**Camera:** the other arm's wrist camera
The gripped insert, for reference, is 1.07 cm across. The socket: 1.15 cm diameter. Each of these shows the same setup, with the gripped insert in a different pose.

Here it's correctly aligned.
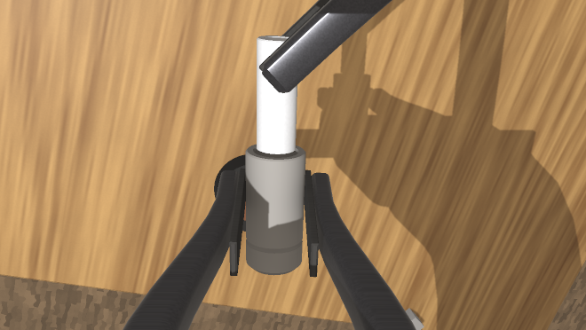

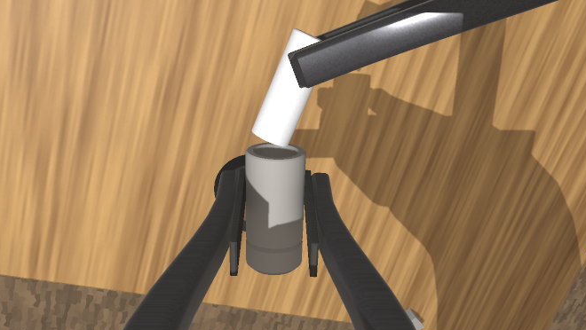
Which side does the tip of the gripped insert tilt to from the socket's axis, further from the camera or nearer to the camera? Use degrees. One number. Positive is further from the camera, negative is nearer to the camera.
-3
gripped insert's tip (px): (269, 138)
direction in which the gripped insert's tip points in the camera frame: [-0.41, 0.85, 0.32]

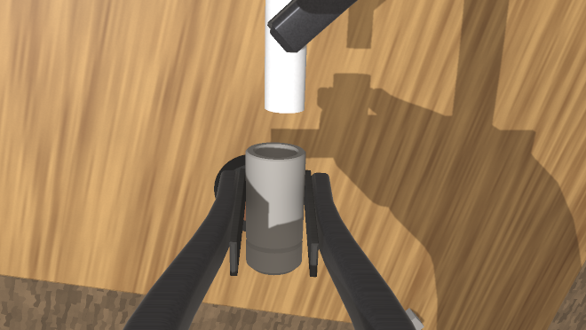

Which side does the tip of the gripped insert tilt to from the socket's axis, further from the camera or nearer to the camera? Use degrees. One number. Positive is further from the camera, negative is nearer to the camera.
0
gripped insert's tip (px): (284, 108)
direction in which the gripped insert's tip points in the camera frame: [-0.05, 0.90, 0.43]

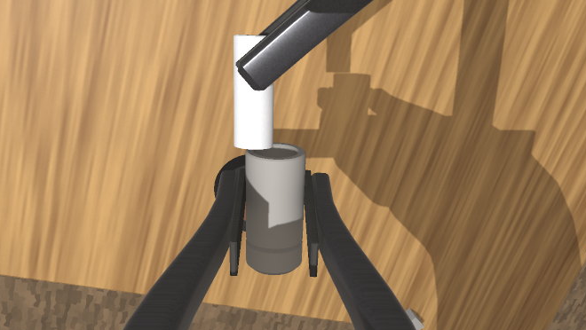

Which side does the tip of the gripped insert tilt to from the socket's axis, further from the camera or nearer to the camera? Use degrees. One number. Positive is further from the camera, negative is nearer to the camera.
-6
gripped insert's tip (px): (253, 145)
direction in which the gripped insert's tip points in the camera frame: [-0.05, 0.94, 0.33]

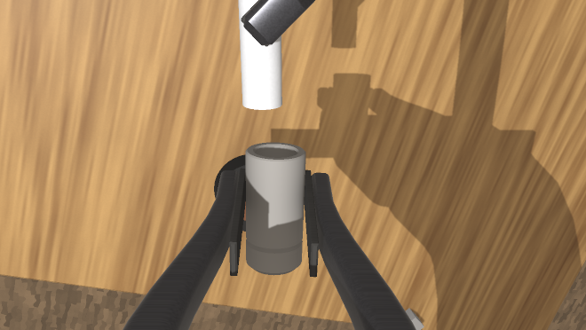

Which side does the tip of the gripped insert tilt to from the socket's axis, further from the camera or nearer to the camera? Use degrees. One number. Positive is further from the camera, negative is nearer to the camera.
2
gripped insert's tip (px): (262, 104)
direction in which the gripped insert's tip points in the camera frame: [-0.02, 0.88, 0.47]

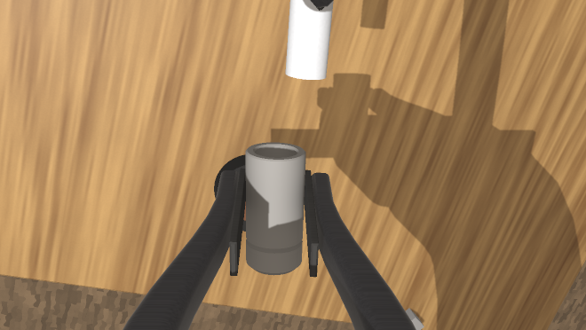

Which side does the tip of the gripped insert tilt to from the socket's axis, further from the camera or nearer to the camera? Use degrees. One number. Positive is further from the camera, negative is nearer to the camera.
2
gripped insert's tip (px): (305, 75)
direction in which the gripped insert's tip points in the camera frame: [-0.10, 0.89, 0.45]

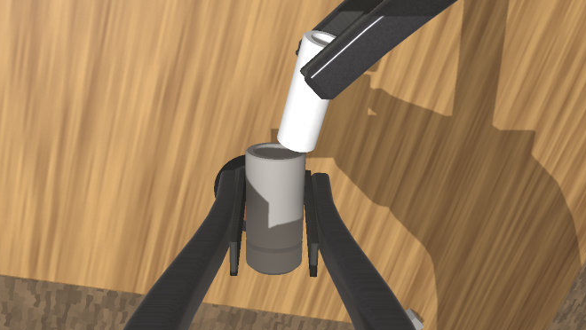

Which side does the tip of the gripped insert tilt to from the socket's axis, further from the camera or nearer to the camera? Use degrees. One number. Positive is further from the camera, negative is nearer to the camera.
14
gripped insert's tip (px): (296, 141)
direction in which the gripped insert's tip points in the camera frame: [-0.27, 0.74, 0.61]

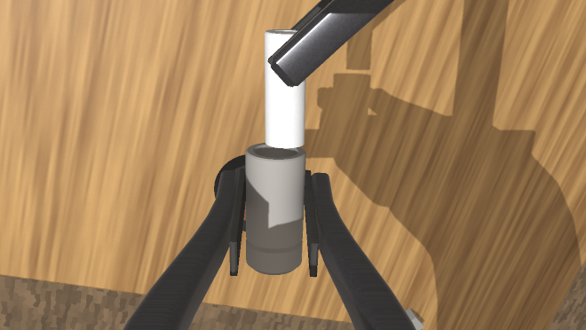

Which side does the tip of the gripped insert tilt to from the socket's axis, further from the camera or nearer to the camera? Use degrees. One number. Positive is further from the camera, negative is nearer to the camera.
0
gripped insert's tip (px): (284, 142)
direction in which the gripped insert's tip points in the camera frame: [-0.04, 0.90, 0.43]
